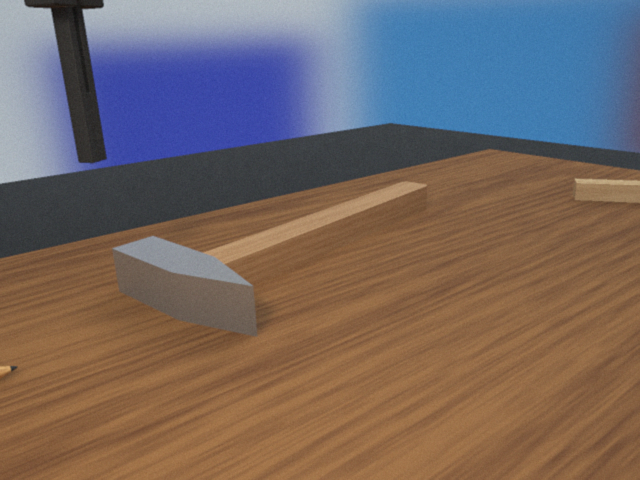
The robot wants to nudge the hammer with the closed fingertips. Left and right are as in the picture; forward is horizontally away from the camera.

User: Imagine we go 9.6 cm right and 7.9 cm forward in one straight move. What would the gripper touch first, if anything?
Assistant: Nothing
